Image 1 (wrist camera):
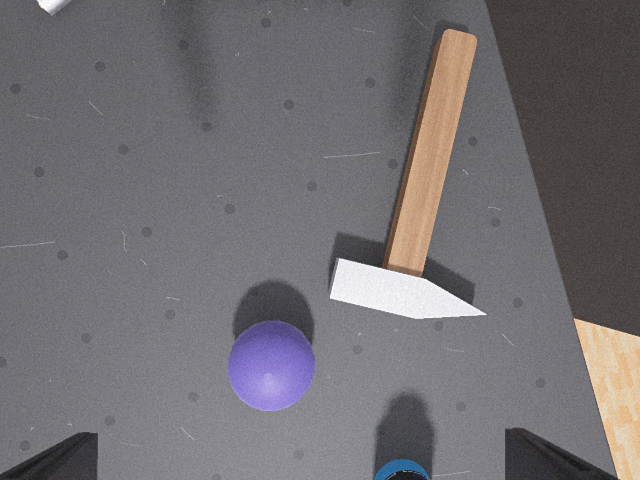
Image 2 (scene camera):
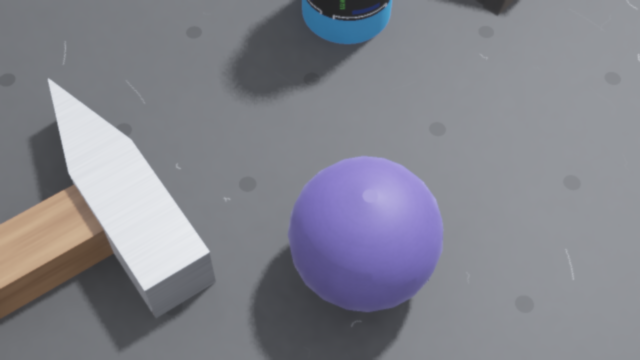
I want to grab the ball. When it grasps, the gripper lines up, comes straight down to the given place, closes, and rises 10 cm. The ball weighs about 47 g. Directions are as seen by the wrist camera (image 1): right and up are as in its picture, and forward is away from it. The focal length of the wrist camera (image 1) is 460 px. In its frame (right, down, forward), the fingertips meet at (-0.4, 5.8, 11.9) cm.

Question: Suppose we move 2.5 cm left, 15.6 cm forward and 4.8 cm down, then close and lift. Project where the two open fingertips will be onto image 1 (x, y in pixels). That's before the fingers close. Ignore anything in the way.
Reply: (183, 417) and (359, 416)

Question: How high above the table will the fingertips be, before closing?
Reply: 3.4 cm

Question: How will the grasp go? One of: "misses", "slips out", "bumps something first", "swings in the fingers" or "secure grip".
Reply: slips out
